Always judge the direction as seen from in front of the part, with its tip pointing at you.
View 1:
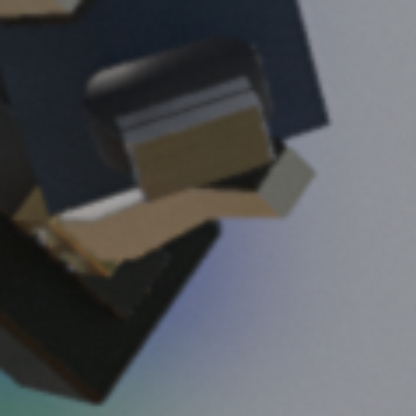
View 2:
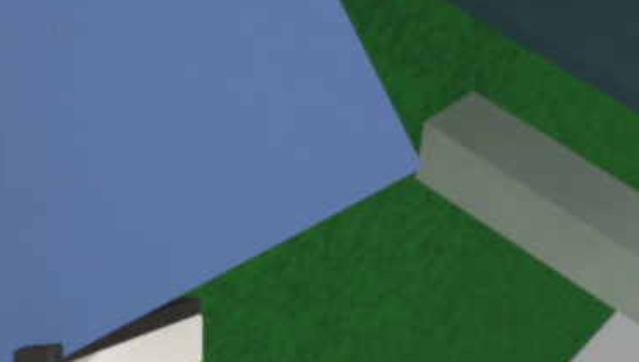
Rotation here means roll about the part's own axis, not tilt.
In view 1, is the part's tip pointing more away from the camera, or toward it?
toward

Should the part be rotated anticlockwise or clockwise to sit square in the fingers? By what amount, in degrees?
anticlockwise, 27°

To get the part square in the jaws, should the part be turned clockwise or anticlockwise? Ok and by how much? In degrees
anticlockwise, 27°
